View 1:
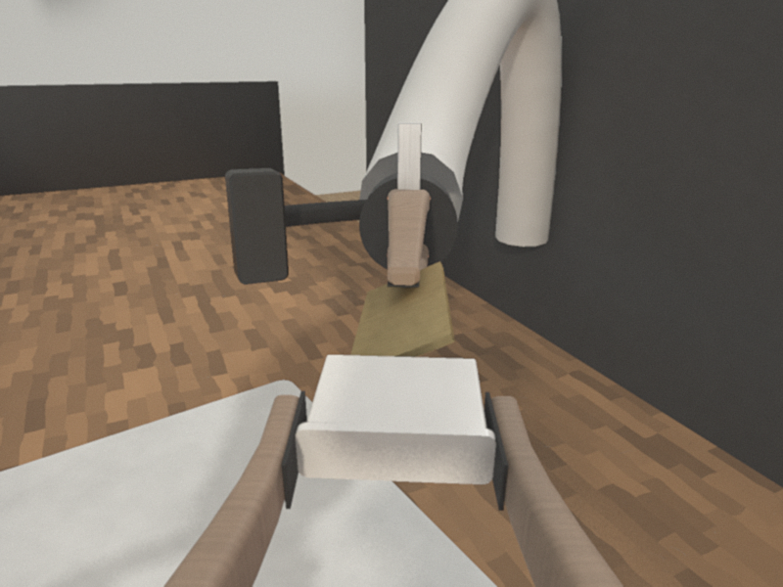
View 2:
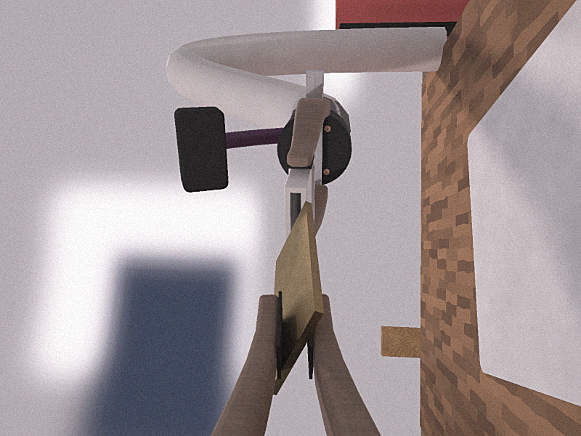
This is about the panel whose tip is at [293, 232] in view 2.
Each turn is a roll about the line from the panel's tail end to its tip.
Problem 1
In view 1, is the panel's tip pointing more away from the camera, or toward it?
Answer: Toward
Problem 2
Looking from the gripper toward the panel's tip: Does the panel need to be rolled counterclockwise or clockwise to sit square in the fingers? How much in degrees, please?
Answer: 24 degrees counterclockwise
